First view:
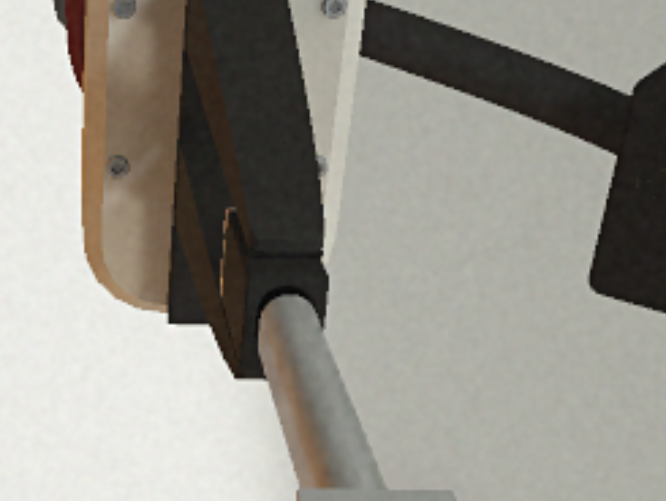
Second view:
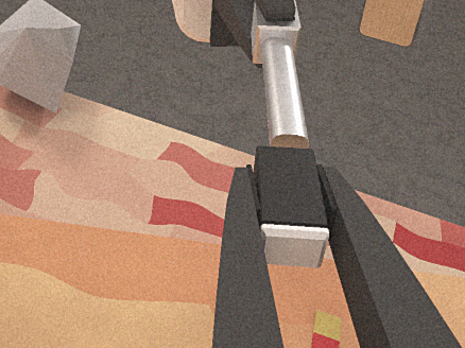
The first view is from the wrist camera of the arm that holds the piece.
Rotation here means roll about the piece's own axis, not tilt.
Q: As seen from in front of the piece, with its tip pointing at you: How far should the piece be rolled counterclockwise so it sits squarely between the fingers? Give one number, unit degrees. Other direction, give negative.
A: 0
